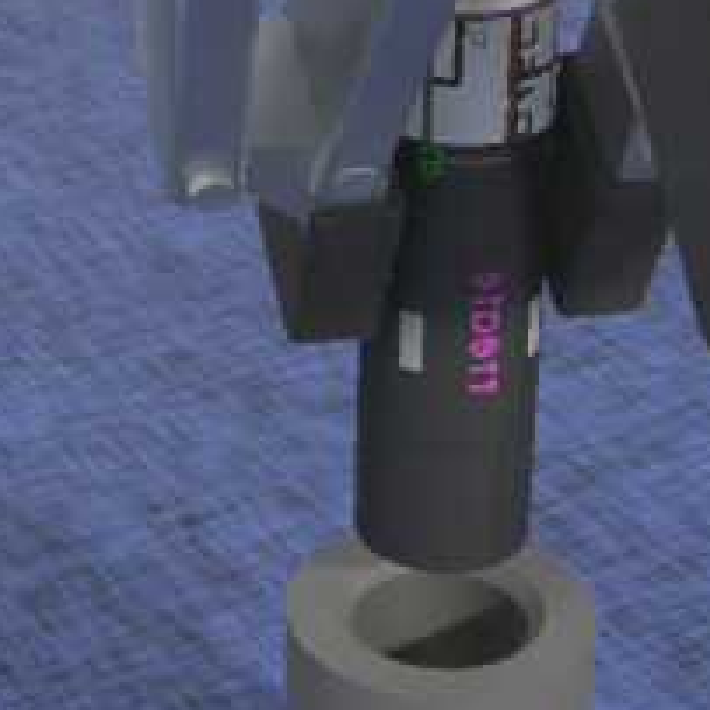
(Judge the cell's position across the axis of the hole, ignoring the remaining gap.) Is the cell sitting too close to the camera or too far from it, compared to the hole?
Too far
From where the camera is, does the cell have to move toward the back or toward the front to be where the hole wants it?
front
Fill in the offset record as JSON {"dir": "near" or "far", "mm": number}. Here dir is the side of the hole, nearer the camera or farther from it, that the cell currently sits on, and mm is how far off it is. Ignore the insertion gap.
{"dir": "far", "mm": 1}
